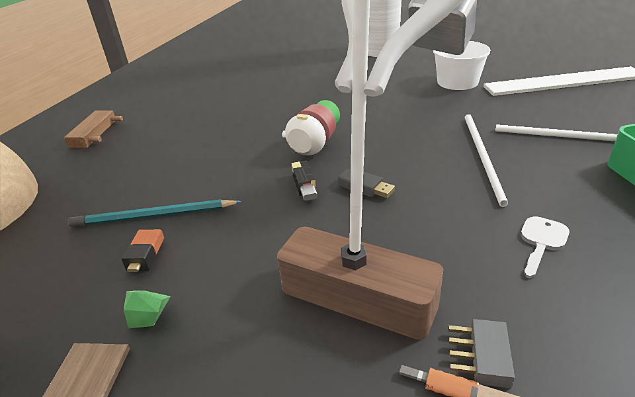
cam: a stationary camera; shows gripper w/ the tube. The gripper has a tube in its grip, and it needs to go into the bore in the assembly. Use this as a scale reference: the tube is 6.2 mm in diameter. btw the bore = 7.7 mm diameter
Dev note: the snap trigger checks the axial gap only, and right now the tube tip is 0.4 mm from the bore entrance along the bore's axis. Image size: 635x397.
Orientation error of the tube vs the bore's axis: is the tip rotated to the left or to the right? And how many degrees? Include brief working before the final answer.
Tip at (354, 248)
50 mm back along its center line: (356, 176)
If it were straight, that would be at (352, 173)
The difference has a component of 3.9 px to the right
At about 2.02 px/mm, that's 3.9 / 2.02 = 1.9 mm
Its top leans asin(1.9 / 50) = 2° that way, so its tip points to the left
Answer: left, 2°
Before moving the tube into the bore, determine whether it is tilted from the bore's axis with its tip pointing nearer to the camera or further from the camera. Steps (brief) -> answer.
Tip at (354, 248)
50 mm back along its center line: (356, 176)
If it were straight, that would be at (352, 173)
The difference has a component of 3.2 px nearer to the camera
At about 1.11 px/mm, that's 3.2 / 1.11 = 2.9 mm
Its top leans asin(2.9 / 50) = 3° that way, so its tip points further from the camera
Answer: further
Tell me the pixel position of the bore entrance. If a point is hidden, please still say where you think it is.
(353, 250)
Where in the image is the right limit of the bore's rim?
(360, 250)
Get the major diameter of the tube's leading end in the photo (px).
11 px
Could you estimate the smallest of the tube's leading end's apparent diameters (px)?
8 px
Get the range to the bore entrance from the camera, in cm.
26.4 cm
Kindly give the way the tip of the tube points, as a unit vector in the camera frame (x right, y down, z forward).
[0.03, 0.77, 0.63]
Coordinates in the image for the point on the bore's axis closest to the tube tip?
(353, 250)
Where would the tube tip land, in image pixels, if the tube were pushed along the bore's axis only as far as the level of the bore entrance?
(354, 248)
